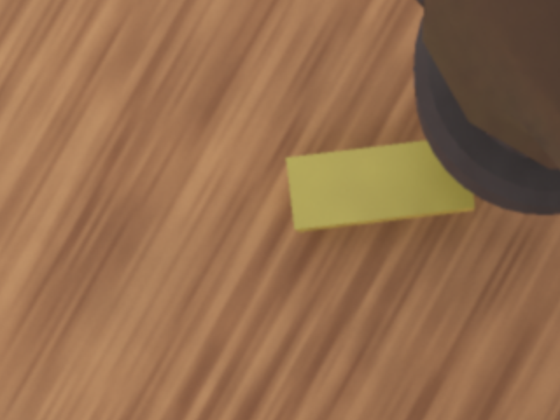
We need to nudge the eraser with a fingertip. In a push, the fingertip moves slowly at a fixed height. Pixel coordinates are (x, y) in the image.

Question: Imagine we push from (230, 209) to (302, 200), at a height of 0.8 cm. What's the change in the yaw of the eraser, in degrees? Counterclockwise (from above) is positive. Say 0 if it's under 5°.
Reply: 0
